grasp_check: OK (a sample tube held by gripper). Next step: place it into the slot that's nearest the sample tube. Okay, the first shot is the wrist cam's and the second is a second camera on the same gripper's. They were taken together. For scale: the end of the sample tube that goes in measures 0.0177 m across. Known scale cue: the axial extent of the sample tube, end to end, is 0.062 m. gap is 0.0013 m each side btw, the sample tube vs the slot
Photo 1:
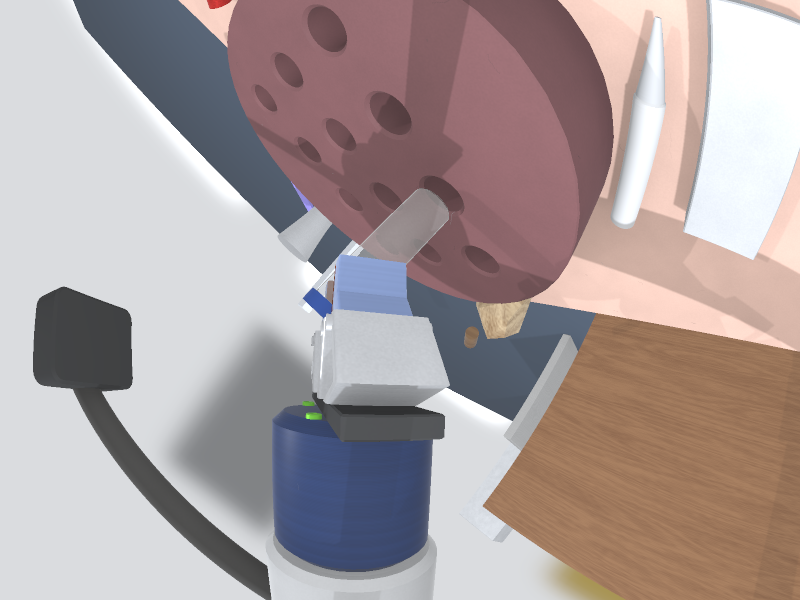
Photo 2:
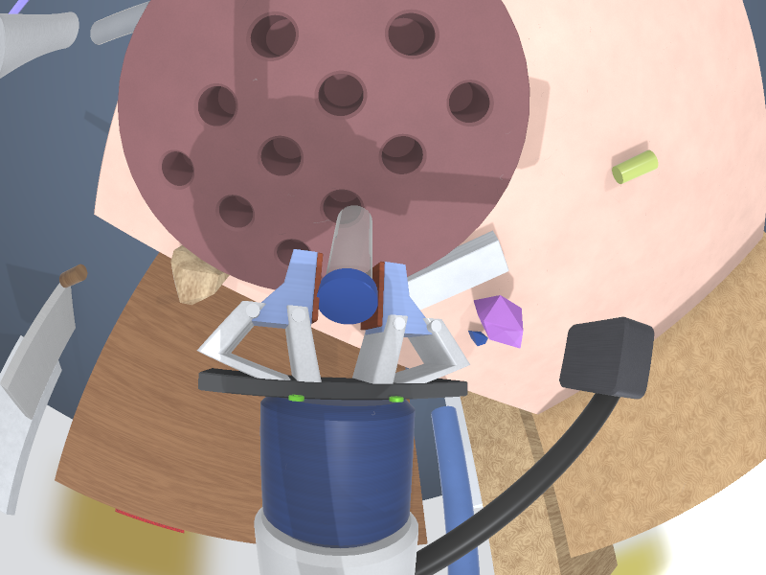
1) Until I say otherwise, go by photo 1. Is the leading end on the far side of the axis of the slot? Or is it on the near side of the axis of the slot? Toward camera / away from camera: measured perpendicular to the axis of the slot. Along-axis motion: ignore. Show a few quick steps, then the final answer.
Photo 1: leading end at [433, 204], slot at [441, 196]
Photo 2: leading end at [354, 220], slot at [342, 209]
Let g be the gap along the axis, d the offset away from photo 1's camera, and s the offset to the right in photo 1
s ≈ -0.5 mm
In photo 1 it looks 4.5 mm out along the axis: 0.84 g + 0.54 d = 4.5
In photo 2 it looks 6.8 mm across the axis (right is positive): -0.99 d - 0.16 s = 6.8
Solving: g = 9.7 mm, d = -6.8 mm
Final answer: Near side
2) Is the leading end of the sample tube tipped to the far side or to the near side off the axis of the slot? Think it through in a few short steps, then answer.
Leading end at [433, 204]
50 mm back along its center line: [346, 293]
If it were straight, that would be at [354, 298]
The difference has a component of 1.4 px to the far side
At about 0.46 px/mm, that's 1.4 / 0.46 = 3.0 mm
Its back end leans asin(3.0 / 50) = 3° that way, so its leading end points to the near side
Final answer: Near side
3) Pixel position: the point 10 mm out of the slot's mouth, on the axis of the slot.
[428, 211]
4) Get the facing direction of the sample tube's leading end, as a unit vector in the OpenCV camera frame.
[0.66, -0.73, 0.20]
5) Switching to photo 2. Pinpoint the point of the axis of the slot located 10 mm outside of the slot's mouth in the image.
[341, 218]
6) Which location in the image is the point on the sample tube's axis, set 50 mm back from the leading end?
[348, 280]
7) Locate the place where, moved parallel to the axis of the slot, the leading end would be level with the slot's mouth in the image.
[354, 211]
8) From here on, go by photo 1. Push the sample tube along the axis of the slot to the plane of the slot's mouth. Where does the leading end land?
[445, 189]
